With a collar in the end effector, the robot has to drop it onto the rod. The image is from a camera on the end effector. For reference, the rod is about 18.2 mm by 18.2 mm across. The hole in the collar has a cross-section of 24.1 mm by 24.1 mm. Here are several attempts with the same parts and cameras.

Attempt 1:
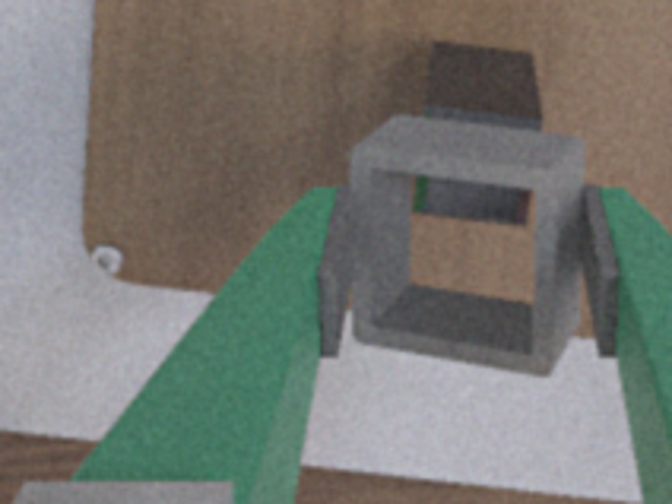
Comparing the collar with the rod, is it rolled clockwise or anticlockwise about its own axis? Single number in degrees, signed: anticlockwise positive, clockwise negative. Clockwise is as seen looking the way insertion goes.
+8
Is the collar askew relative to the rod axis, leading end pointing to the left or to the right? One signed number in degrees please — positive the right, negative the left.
+19
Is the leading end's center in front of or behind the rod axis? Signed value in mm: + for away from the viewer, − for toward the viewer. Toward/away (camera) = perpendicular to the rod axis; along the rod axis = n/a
+5
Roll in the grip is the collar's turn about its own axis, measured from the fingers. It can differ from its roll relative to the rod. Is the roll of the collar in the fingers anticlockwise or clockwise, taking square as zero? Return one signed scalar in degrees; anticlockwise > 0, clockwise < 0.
-1
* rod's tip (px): (477, 172)
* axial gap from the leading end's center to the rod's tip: 6 mm

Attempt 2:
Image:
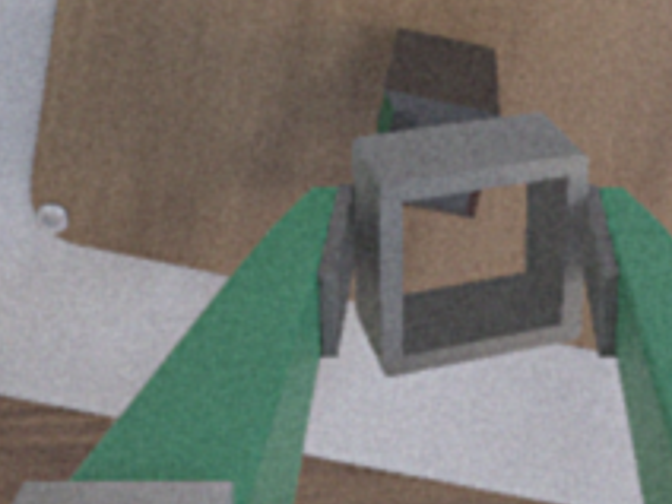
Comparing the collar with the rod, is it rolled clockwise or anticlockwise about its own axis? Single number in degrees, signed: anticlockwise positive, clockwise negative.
+13
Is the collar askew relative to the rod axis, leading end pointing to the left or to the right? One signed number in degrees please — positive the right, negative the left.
-19
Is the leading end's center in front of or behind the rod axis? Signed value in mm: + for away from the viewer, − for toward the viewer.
+5
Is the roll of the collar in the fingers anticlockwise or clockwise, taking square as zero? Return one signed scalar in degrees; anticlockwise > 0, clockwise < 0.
-1
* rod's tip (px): (430, 160)
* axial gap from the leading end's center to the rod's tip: 7 mm

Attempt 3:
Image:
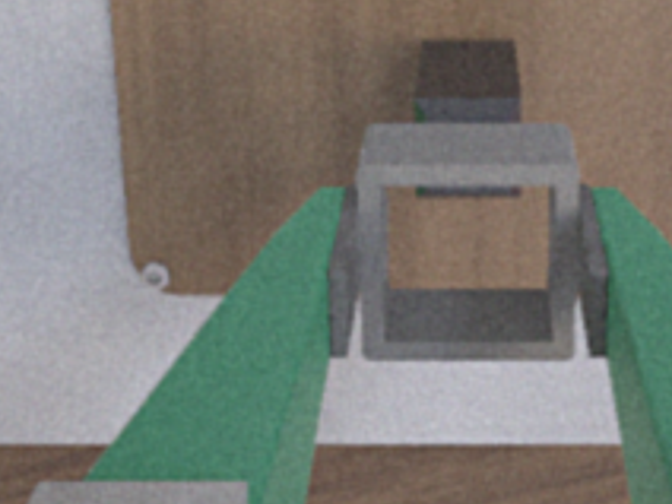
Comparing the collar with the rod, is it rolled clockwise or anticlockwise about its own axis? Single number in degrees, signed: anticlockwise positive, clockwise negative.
0
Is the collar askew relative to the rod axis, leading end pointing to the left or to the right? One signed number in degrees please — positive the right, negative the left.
0
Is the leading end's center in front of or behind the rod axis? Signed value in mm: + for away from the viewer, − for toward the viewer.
0
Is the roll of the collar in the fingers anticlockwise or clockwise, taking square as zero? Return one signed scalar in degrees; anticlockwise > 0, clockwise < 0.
0
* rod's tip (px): (468, 153)
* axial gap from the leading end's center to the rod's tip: 24 mm

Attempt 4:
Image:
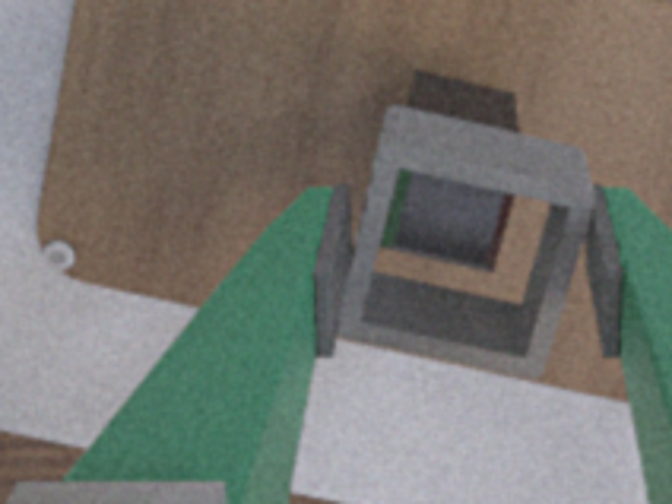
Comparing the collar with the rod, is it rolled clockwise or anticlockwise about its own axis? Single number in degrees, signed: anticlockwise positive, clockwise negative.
0
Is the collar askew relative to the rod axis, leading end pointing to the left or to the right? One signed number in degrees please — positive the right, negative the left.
0
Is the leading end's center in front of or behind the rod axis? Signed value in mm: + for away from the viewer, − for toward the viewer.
0
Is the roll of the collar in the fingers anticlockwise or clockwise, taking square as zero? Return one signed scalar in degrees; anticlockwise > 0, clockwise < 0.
-14
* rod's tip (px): (450, 214)
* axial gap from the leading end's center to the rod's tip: 1 mm

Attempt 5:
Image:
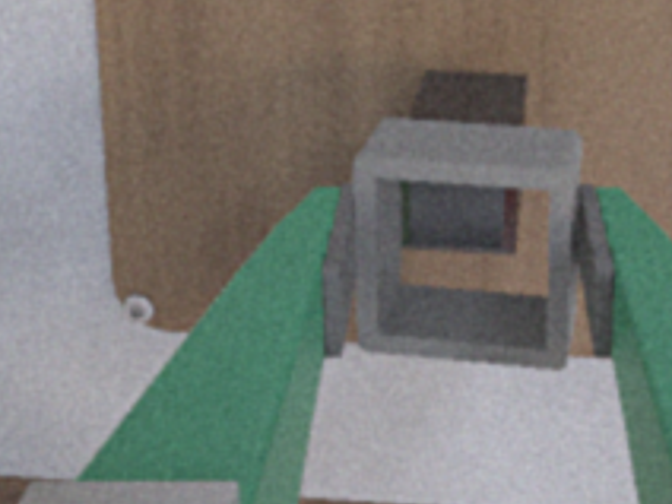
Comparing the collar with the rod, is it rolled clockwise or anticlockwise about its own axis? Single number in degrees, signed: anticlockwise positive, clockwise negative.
+1
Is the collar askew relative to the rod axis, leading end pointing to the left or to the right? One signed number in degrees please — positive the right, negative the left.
+5
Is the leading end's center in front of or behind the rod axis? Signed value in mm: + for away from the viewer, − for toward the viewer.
0
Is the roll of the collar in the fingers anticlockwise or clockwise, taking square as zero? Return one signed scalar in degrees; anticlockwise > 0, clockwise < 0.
0
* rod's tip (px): (457, 203)
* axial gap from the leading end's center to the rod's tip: 2 mm

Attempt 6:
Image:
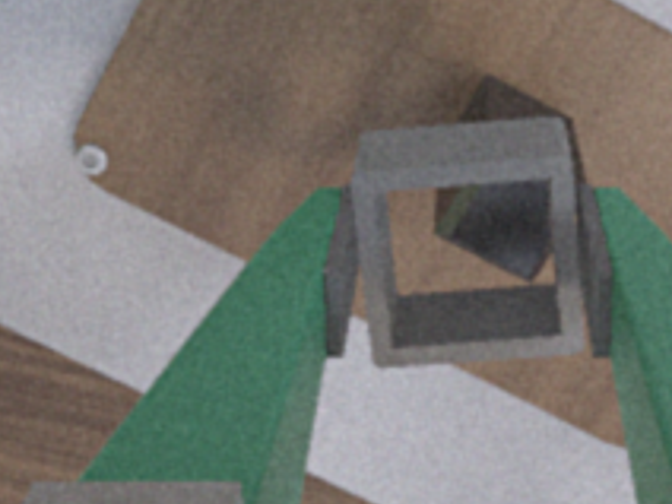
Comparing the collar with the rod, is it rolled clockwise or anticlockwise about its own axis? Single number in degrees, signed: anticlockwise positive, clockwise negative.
+34
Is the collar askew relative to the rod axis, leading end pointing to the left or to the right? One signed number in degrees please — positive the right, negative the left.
0
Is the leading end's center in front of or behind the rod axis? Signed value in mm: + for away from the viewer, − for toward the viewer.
-5
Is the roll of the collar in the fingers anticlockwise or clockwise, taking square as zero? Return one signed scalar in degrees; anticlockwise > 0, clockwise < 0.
+5
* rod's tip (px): (511, 220)
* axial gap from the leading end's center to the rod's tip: 8 mm

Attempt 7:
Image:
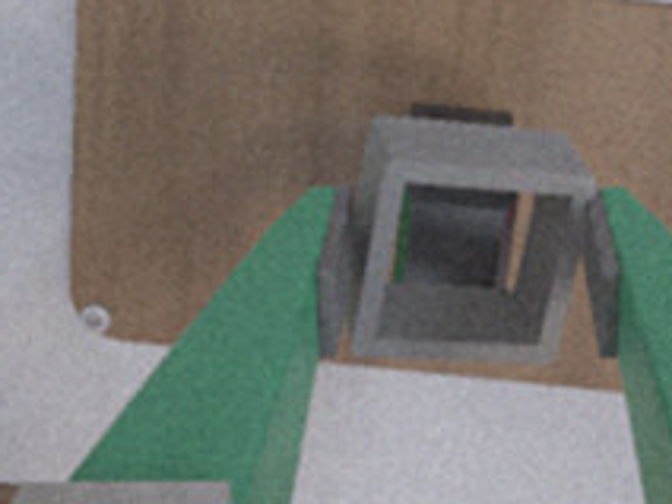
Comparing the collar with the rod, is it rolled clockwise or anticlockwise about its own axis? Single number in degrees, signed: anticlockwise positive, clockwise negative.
-4
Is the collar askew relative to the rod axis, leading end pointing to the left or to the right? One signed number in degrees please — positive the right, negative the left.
-12
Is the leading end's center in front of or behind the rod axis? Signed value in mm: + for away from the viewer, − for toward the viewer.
-7
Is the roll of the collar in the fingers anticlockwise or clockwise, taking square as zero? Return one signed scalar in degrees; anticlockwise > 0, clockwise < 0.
-11
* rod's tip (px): (454, 247)
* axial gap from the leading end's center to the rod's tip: 3 mm

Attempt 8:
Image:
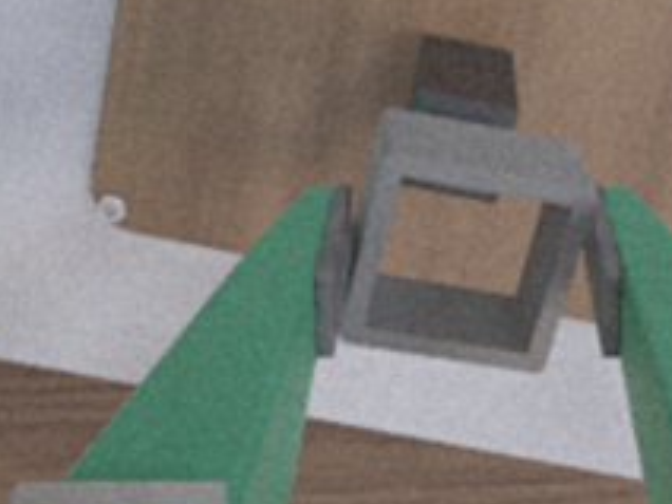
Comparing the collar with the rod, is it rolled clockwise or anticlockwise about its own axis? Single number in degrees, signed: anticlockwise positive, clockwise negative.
-2
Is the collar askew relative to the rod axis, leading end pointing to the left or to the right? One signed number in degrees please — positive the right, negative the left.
-5
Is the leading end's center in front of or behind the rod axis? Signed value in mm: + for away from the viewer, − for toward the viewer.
-2
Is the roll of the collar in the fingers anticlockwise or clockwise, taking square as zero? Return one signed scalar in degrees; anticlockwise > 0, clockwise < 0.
-14
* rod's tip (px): (456, 151)
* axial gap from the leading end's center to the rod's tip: 29 mm
